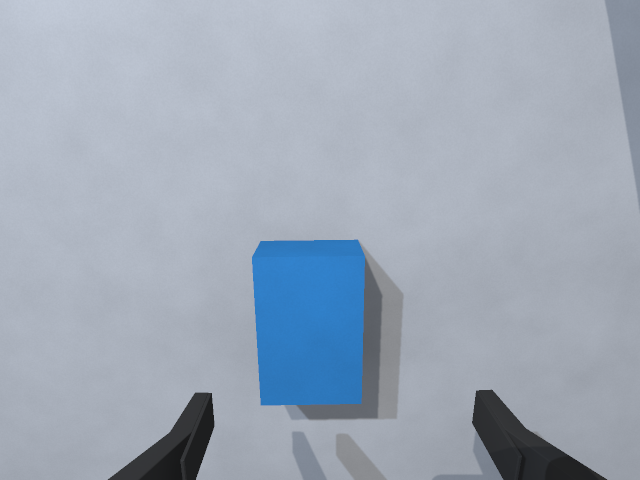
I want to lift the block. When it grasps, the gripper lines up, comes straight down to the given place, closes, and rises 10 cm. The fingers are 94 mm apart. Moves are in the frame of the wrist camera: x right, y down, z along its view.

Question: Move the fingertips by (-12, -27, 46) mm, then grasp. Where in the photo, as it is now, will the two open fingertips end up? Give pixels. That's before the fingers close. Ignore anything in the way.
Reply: (216, 309) and (410, 308)

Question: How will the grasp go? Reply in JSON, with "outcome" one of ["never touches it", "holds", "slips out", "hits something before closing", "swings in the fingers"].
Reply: {"outcome": "holds"}
